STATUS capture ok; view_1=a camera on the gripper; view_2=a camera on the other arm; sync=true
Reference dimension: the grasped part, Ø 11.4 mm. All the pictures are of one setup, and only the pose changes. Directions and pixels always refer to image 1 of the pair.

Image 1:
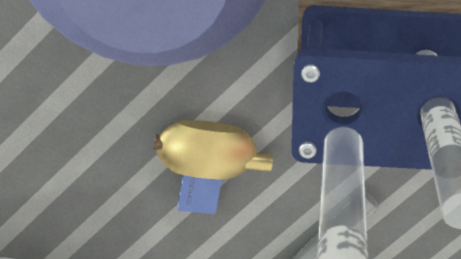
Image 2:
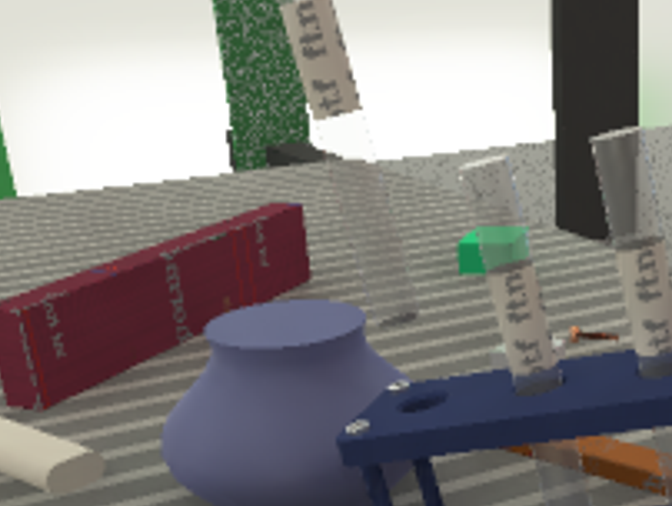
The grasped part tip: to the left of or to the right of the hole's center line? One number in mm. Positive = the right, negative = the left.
0.0
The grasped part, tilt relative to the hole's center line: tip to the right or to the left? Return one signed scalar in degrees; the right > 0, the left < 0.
0
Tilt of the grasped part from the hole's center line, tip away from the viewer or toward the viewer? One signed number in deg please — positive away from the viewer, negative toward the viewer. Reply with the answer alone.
0
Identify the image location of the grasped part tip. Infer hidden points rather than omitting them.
[343, 142]

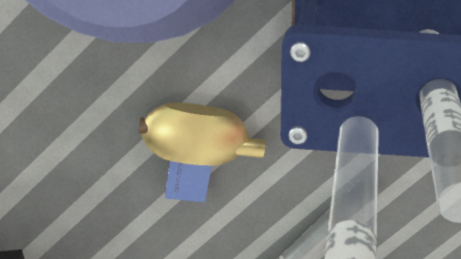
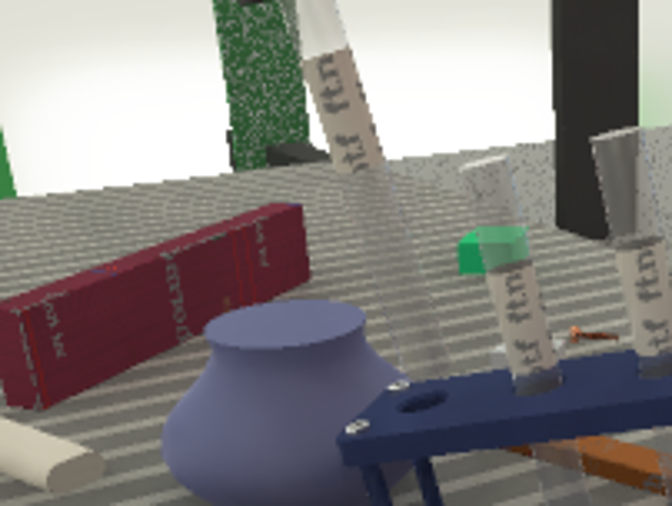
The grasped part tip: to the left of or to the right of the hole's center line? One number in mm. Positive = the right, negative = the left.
7.2
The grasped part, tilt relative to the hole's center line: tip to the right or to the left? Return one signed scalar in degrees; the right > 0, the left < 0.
2
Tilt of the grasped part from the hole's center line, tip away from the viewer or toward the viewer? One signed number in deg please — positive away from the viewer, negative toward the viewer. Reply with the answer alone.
-1
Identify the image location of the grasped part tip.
[359, 131]

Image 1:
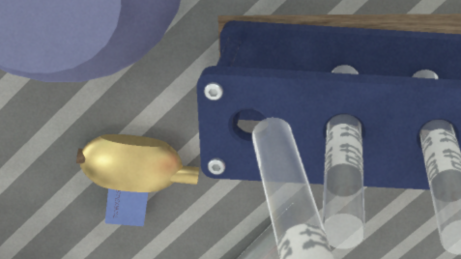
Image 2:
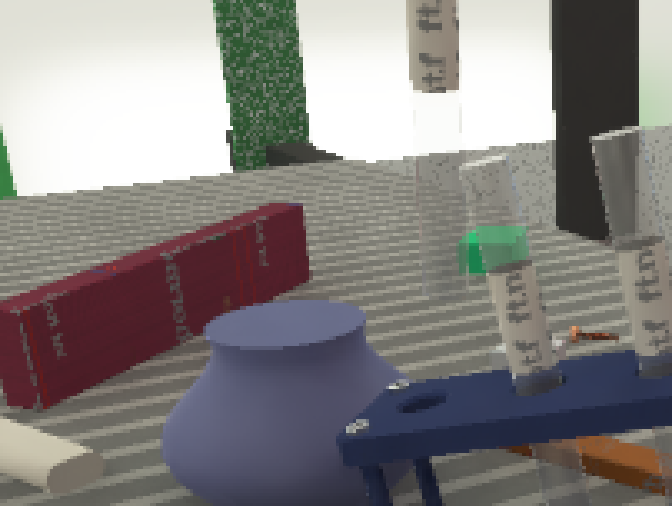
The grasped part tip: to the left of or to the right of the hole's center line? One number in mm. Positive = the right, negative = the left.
6.9
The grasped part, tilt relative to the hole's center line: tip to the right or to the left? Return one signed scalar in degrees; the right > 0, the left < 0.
-14
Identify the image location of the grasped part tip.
[271, 132]
